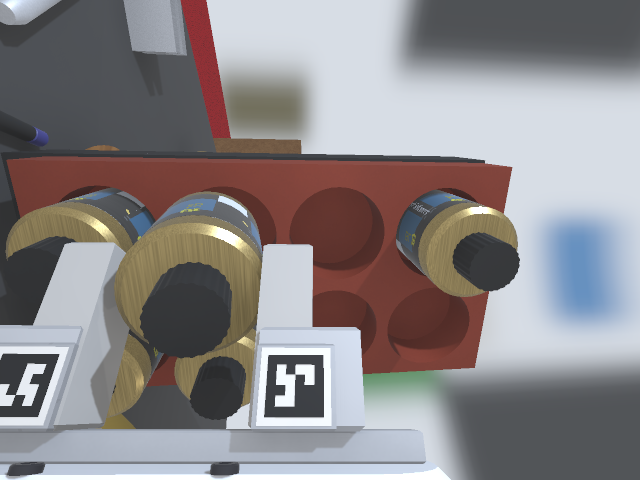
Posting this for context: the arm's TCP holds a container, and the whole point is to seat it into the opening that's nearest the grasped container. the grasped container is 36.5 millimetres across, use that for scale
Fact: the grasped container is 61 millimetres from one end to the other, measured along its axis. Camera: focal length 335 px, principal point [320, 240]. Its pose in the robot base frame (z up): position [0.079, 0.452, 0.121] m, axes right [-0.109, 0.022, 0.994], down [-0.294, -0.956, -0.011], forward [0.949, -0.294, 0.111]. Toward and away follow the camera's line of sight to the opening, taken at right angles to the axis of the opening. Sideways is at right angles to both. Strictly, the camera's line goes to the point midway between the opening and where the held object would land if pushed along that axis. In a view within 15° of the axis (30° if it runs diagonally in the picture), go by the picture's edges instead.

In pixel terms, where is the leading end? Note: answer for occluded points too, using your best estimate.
[210, 237]
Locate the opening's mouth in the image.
[226, 236]
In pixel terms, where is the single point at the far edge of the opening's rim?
[201, 275]
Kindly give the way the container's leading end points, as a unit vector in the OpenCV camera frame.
[-0.22, -0.30, 0.93]
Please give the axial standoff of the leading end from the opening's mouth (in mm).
13.2 mm
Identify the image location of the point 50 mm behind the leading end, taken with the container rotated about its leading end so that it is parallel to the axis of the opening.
[169, 297]
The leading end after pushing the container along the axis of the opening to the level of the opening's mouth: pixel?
[217, 228]
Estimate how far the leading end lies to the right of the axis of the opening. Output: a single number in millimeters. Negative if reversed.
-4.8
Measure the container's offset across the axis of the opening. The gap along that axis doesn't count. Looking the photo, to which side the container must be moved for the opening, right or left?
Right
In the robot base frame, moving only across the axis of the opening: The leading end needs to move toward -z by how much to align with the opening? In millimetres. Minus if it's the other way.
-3.6
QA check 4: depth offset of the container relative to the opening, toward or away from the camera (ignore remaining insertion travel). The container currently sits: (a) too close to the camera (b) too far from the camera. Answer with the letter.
a
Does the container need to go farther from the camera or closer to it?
Farther from the camera, by 0.8 mm.
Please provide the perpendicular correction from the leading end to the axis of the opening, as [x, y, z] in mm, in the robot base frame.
[0.0, -3.3, 3.6]
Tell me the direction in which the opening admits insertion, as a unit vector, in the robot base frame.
[1.00, 0.00, 0.00]
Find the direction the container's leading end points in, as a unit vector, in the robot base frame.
[0.99, 0.01, -0.11]
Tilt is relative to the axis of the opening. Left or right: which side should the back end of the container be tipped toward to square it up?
Left
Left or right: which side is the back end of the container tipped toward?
Right
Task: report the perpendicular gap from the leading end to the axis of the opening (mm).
4.9 mm
